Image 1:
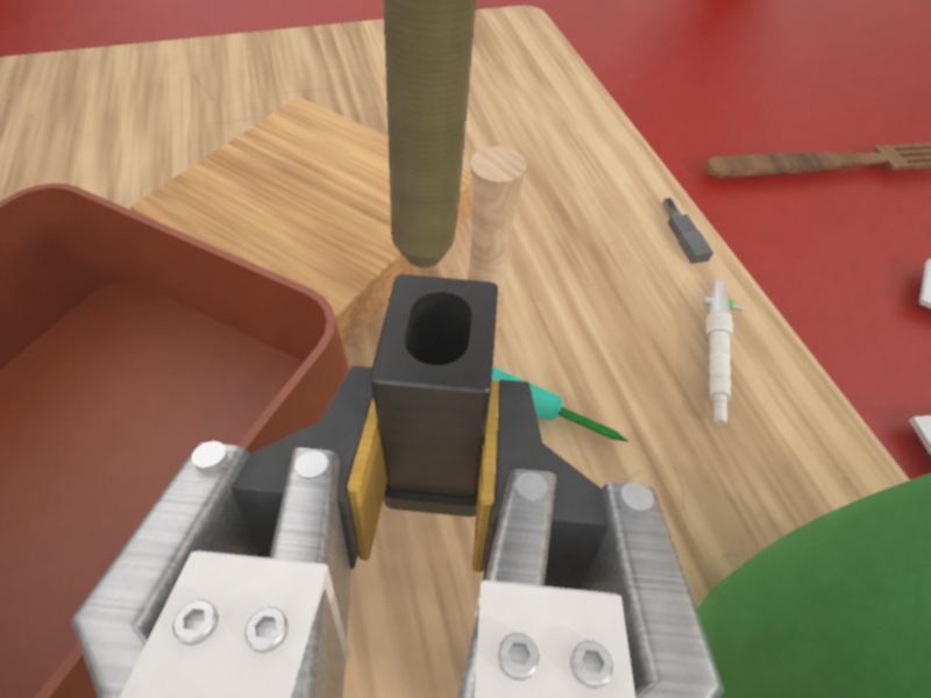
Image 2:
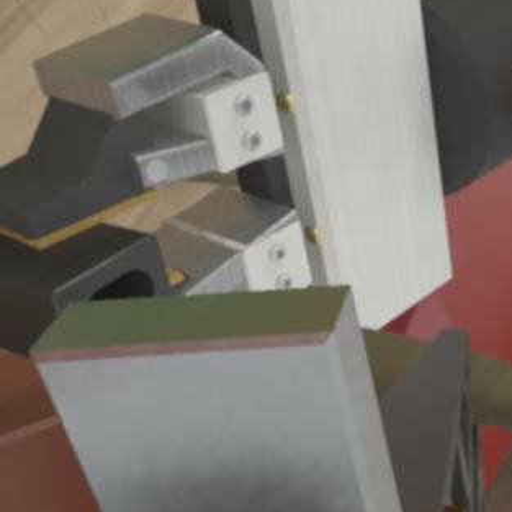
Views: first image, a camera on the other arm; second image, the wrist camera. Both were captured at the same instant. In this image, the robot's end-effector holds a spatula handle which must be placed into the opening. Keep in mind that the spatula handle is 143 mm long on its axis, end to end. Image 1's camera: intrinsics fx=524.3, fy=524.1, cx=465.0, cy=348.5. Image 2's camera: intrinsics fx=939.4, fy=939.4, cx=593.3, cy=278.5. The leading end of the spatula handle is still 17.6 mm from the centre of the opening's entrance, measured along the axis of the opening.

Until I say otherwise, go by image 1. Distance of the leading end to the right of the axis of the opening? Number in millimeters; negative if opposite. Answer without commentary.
-1.8
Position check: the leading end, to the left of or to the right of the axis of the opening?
Left
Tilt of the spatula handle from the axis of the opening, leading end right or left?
Left
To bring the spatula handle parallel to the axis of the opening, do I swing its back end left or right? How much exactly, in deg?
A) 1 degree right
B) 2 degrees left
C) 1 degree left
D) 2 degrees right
B
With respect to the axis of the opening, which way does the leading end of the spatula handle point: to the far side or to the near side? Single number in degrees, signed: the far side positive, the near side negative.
0
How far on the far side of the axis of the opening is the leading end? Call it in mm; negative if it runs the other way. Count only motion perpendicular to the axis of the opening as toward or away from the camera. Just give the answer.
-2.0
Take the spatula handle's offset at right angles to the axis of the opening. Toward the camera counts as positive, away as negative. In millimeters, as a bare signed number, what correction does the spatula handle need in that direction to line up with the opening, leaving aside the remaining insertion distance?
-2.0
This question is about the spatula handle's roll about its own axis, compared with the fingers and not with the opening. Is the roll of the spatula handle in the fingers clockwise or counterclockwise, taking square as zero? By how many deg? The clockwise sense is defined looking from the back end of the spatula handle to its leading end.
0 degrees
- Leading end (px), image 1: [425, 247]
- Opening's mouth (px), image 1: [439, 326]
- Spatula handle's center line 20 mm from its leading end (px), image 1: [429, 91]
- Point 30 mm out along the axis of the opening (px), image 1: [439, 151]
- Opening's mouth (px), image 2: [120, 303]
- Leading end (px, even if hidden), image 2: [205, 323]
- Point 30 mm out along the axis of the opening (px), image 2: [249, 338]
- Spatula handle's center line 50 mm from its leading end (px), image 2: [441, 379]
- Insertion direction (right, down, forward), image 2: [-0.92, -0.19, 0.35]
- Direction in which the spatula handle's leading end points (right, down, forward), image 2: [-0.91, -0.16, 0.37]
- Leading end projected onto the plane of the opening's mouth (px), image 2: [132, 304]
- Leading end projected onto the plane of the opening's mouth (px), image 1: [427, 336]
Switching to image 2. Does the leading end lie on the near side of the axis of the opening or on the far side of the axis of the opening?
Far side
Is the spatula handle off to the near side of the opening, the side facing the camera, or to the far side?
far
